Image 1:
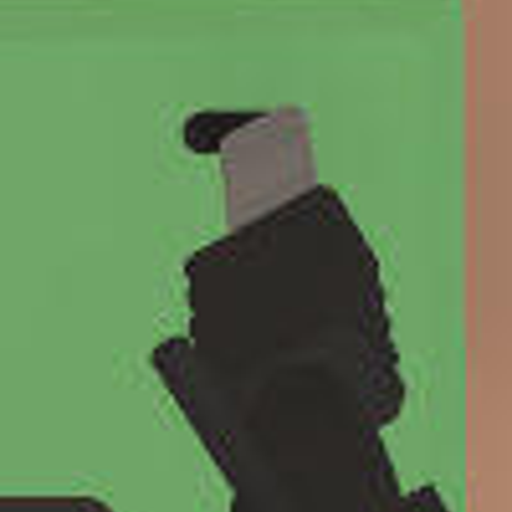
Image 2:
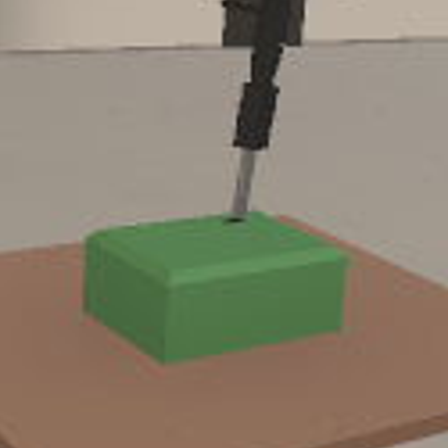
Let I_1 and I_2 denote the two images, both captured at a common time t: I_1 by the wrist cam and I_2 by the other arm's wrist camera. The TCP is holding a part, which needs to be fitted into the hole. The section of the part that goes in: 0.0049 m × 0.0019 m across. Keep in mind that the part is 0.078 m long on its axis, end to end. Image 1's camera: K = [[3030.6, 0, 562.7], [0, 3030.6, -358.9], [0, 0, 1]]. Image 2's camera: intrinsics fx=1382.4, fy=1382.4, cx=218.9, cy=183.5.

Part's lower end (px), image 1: (263,134)
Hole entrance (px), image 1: (233,132)
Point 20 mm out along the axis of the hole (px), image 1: (210,301)
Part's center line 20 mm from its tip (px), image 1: (288,312)
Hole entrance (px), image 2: (232,221)
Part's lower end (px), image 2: (238,217)
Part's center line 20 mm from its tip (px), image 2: (254,125)
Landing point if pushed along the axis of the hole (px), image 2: (237,220)
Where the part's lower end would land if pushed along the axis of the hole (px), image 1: (263,129)

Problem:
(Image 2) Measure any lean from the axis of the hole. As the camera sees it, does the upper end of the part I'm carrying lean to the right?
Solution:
Yes

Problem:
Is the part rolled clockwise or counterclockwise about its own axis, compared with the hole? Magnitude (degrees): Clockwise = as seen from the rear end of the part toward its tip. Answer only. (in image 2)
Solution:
27.7 deg counterclockwise

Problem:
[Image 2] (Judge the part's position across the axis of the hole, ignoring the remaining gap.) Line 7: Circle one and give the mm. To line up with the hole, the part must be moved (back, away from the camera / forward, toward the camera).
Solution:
Forward, toward the camera, 1.0 mm

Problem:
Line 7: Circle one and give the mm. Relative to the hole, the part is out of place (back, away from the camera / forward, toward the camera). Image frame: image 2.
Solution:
Back, away from the camera, 1.0 mm

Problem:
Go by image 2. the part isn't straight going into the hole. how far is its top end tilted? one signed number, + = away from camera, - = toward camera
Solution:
+2.2°

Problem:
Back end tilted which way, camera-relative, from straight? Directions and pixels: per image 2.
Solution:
Away from the camera.

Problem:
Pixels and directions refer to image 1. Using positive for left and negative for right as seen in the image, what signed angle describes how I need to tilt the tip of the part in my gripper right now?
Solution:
-5.8°

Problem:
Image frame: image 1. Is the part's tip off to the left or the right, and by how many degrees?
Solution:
The left, 5.8°
